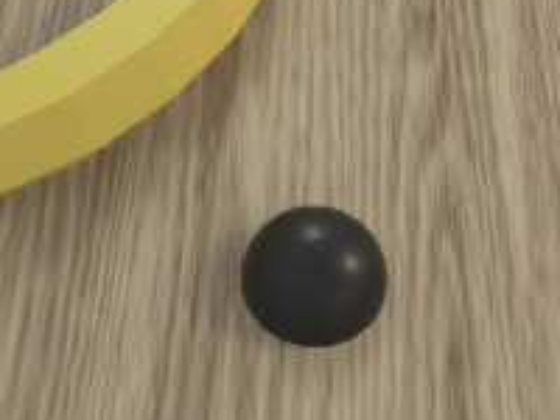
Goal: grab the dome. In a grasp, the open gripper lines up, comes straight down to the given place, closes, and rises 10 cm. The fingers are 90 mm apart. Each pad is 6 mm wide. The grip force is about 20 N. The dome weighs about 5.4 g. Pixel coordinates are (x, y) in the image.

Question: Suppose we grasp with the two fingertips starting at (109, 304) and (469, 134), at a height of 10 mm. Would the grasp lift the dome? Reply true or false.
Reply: false
